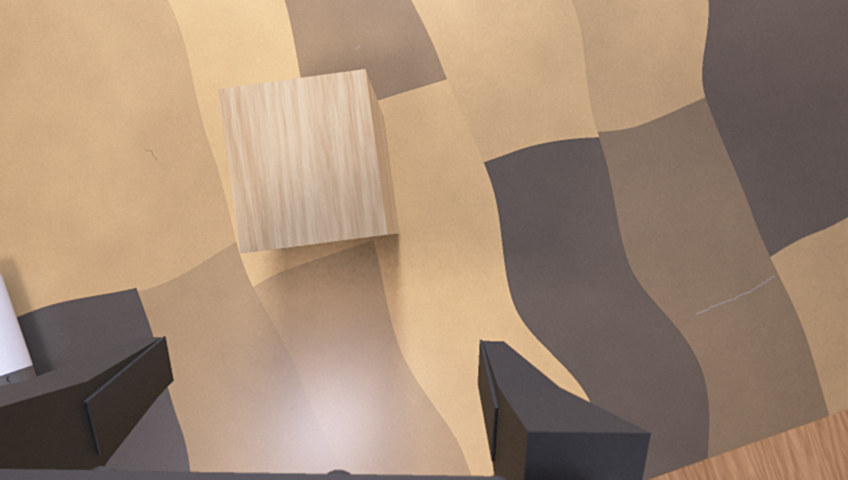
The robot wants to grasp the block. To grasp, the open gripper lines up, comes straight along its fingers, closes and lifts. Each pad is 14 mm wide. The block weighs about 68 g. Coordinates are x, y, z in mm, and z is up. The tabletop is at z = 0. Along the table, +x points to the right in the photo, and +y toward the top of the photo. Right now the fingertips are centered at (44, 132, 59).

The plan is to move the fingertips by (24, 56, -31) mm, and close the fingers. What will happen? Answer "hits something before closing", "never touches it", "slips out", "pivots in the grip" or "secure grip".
hits something before closing

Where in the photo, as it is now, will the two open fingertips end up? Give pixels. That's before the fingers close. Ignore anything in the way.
(287, 176) and (534, 178)

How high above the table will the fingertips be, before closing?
27 mm

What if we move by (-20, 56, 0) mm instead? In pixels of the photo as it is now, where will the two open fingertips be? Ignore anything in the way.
(98, 160) and (408, 162)
